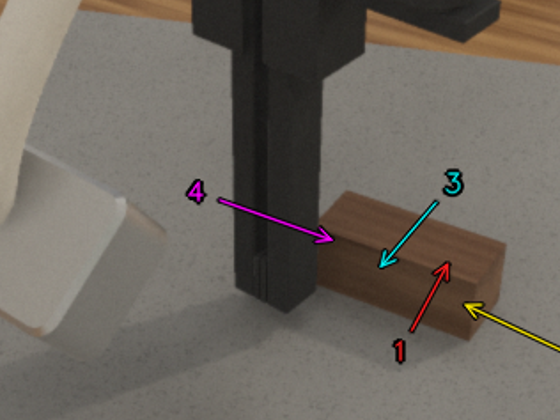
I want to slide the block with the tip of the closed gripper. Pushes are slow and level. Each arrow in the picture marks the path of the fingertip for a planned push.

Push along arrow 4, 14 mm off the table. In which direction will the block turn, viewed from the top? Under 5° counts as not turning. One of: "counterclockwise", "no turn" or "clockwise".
no turn
